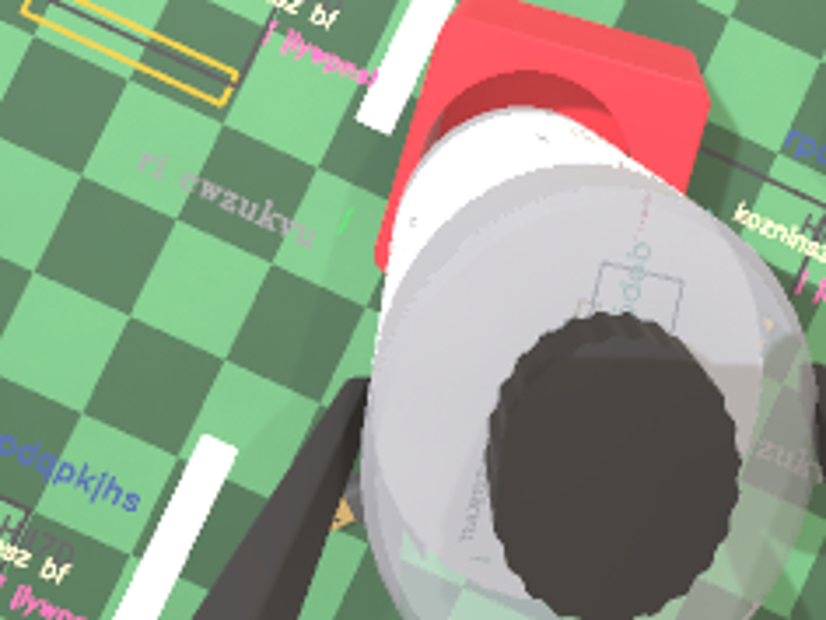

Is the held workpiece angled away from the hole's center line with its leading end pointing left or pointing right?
left

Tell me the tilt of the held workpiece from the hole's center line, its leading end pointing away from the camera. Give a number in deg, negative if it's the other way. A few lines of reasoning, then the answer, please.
Leading end at [515, 231]
50 mm back along its center line: [534, 276]
If it were straight, that would be at [495, 324]
The difference has a component of 51.4 px towards the camera
At about 4.51 px/mm, that's 51.4 / 4.51 = 11.4 mm
Its rear end leans asin(11.4 / 50) = 13° that way, so its leading end points away from the camera
Answer: 13

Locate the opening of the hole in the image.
[525, 179]

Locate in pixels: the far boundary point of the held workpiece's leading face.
[492, 354]

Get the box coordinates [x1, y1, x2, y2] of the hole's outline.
[416, 71, 632, 288]

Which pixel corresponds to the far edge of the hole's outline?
[501, 286]

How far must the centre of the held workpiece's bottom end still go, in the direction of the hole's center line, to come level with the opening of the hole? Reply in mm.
Unclear from this far: probably 30 to 66 mm. A closer look would help.

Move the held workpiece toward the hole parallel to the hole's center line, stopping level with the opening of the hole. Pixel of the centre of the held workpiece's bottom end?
[527, 177]
